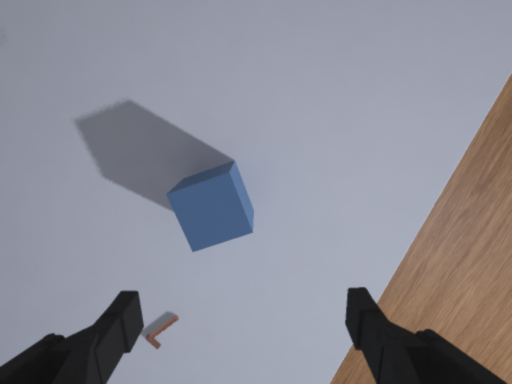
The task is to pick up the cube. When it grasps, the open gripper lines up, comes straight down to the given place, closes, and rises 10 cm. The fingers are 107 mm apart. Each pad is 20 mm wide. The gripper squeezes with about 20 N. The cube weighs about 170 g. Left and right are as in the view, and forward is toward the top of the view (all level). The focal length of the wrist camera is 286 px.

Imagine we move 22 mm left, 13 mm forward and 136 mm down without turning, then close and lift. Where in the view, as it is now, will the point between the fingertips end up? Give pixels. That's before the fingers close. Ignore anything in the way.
[228, 202]

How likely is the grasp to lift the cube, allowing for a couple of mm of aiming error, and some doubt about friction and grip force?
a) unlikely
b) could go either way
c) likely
c

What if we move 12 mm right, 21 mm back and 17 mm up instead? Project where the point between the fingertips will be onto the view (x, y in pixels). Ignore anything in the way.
[266, 367]

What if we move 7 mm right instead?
[255, 307]
